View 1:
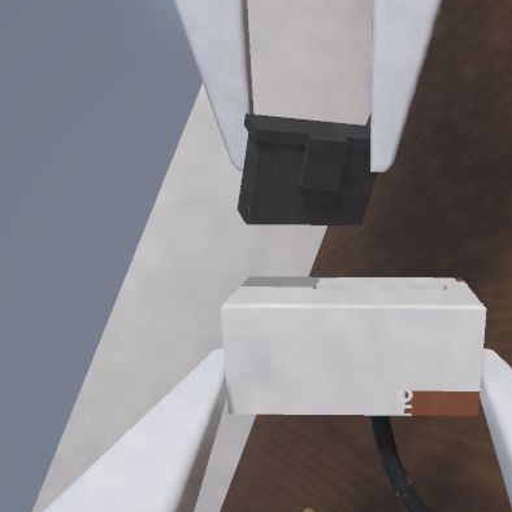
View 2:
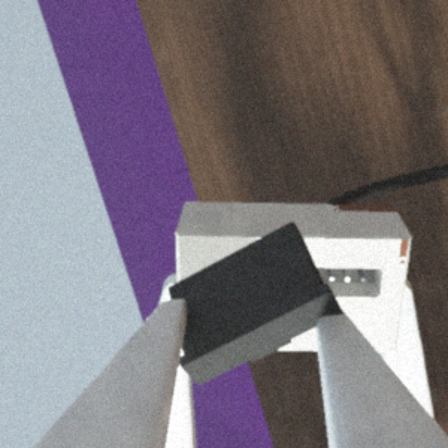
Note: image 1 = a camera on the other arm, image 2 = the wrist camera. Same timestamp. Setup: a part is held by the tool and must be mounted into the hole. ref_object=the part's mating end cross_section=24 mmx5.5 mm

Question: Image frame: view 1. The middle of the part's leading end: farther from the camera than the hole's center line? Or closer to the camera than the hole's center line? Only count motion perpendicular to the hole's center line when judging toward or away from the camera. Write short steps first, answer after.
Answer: View 1: leading end at [301, 218], hole at [380, 286]
View 2: leading end at [235, 263], hole at [316, 282]
Let g be the gap along the axis, d the offset away from view 1's camera, and s the offset to the right in view 1
s ≈ -14.7 mm
In view 1 it looks 12.7 mm out along the axis: 0.98 g + 0.2 d + 0.01 s = 12.7
In view 2 it looks -5.7 mm out along the axis: 0.4 g - 0.9 d + 0.18 s = -5.7
Solving: g = 11.4 mm, d = 8.5 mm
Final answer: Farther
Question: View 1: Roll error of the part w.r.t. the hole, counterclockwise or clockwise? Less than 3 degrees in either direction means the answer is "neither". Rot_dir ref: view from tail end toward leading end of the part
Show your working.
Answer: Across its leading end, its midline runs from [240, 217] to [356, 219]
Matched to the hole, that would run from [239, 201] to [362, 234]
So it's rolled about 29° counterclockwise
Final answer: Counterclockwise
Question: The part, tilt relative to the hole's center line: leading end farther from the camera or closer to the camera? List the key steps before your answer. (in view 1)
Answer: If it were straight, the part would be seen about 84° from end-on
It's seen about 63° from end-on
Its tail end leans 84 - 63 = 21° closer to the camera, so its leading end points farther from the camera
Final answer: Farther
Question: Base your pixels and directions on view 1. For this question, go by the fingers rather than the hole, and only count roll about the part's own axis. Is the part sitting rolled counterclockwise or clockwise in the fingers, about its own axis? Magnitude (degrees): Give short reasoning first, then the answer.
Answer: Across its leading end, its midline runs from [240, 217] to [356, 219]
Square in the fingers, that would run from [238, 202] to [362, 233]
So it's rolled about 26° counterclockwise
Final answer: 26 degrees counterclockwise
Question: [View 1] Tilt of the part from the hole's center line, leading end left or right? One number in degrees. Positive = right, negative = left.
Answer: -14
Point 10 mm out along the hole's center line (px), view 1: [381, 231]
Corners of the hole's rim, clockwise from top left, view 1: [315, 282], [444, 283], [448, 290], [312, 289]
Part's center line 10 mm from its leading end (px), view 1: [312, 168]
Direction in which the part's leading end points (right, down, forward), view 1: [-0.26, 0.72, 0.64]
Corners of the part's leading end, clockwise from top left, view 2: [166, 286], [292, 219], [304, 240], [181, 304]
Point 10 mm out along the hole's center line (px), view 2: [320, 304]
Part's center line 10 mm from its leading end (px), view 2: [249, 305]
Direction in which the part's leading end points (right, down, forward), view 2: [-0.23, -0.73, 0.64]
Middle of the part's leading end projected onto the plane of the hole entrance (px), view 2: [237, 240]
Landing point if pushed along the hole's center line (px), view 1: [302, 277]
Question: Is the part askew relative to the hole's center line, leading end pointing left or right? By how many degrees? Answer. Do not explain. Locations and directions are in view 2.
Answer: 13 degrees left
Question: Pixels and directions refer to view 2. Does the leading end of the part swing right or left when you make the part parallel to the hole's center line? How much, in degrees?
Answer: 13 degrees right
